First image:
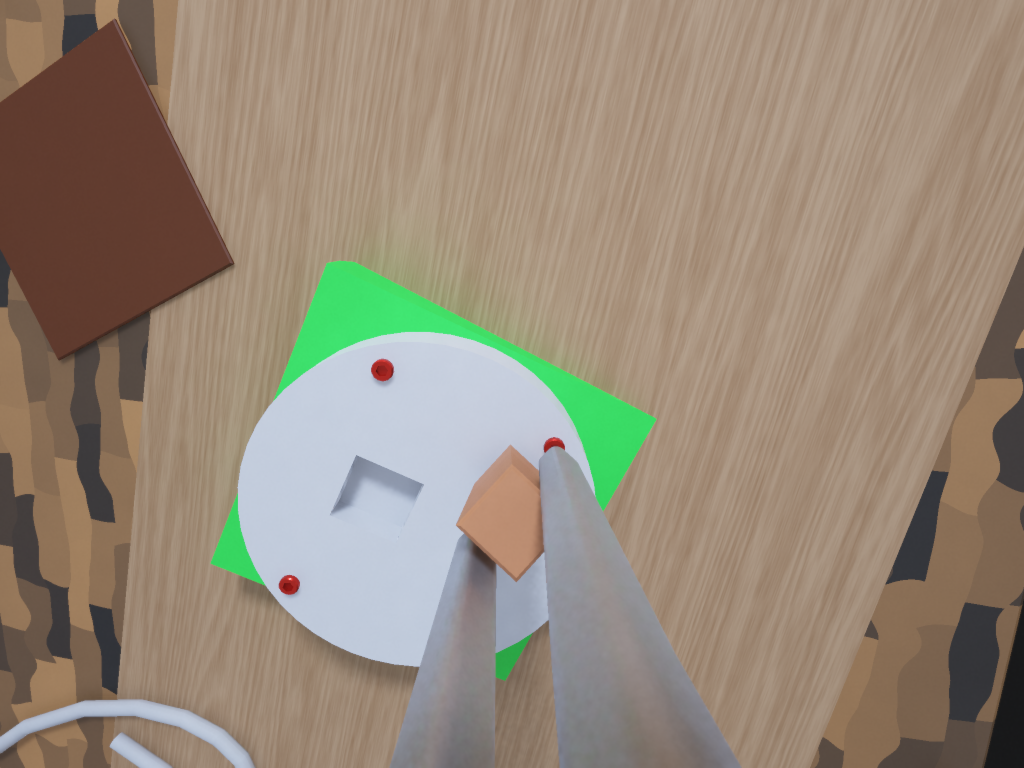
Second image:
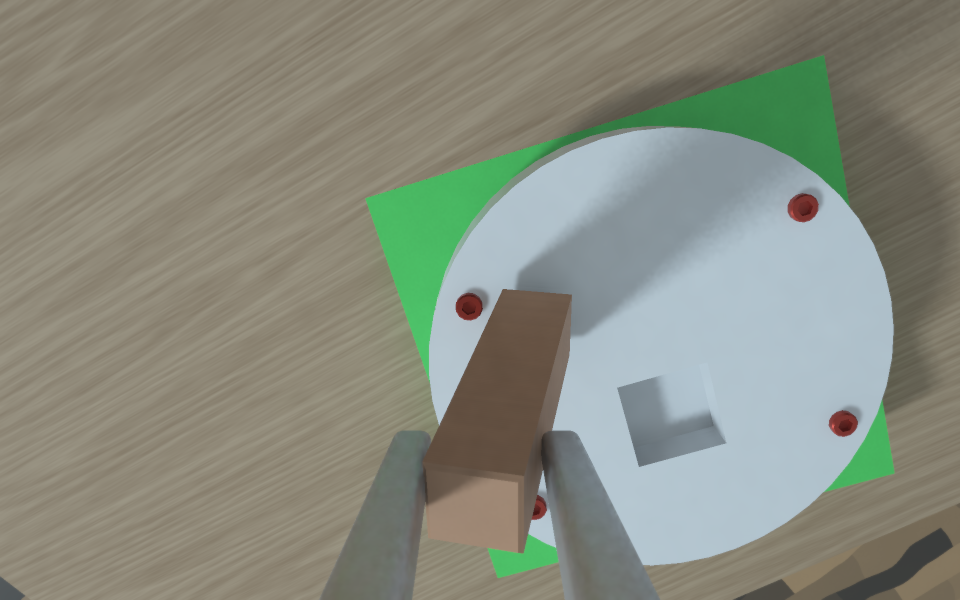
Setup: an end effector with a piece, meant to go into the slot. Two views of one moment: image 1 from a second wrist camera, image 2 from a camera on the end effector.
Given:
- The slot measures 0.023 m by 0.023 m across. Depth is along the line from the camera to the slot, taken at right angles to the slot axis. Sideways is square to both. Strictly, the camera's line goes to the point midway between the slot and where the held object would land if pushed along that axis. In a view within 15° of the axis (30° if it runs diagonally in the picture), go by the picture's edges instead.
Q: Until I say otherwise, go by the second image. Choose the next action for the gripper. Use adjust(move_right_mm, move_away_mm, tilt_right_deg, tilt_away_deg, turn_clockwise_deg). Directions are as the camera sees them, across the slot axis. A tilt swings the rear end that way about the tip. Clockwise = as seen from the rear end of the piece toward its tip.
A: adjust(19.5, 39.0, 17, -5, -17)
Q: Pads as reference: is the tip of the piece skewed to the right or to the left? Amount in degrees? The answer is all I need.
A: right, 13 degrees
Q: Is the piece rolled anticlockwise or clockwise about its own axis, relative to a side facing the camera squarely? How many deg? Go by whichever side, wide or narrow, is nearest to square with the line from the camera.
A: anticlockwise, 15 degrees
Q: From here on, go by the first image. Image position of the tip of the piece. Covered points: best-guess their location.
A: (511, 481)
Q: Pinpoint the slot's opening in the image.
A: (376, 500)
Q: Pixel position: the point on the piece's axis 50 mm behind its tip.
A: (513, 510)
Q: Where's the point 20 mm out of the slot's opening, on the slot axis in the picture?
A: (360, 532)
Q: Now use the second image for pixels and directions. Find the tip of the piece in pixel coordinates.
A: (537, 320)
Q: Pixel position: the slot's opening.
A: (672, 415)
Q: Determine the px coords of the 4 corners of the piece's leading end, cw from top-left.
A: (506, 290), (568, 295), (566, 350), (507, 344)
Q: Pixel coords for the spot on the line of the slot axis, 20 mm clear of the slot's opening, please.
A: (695, 453)
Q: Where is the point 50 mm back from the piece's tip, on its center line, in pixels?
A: (492, 454)
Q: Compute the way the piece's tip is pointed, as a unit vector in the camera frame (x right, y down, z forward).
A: [0.23, -0.45, 0.87]
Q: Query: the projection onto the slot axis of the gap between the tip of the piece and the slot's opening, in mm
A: 3.3 mm
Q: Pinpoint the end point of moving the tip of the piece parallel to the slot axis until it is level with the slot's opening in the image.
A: (536, 316)
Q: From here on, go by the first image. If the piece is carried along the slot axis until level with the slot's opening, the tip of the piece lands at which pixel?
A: (511, 476)
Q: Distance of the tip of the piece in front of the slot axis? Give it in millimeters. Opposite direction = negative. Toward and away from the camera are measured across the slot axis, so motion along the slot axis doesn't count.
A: 19.0
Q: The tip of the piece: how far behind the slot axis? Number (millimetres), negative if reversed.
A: -19.0
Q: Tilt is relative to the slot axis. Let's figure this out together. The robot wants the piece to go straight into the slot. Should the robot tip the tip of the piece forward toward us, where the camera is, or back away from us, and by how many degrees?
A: Forward toward us, 17 degrees.
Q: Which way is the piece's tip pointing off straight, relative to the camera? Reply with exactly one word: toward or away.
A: away
